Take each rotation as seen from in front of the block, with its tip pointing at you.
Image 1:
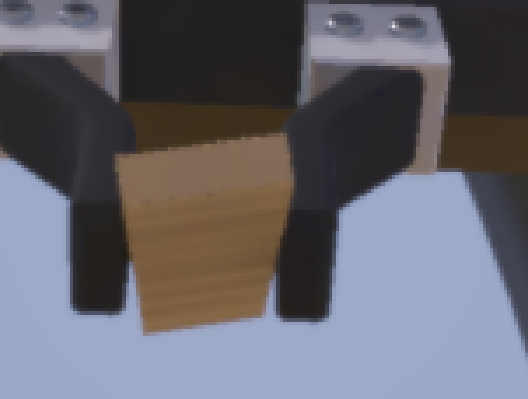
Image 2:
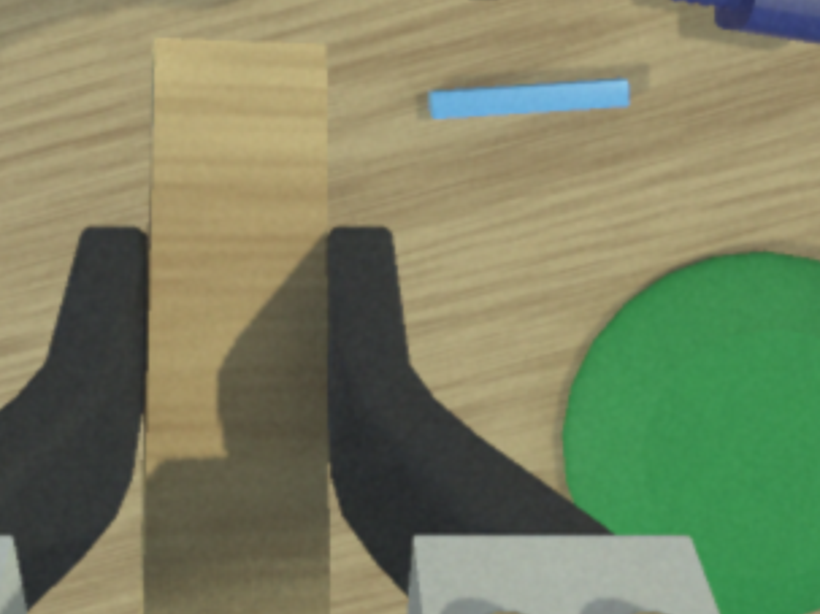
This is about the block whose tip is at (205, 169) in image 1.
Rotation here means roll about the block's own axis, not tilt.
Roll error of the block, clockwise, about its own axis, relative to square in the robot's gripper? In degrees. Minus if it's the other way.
-11
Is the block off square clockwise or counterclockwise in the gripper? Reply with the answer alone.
Counterclockwise
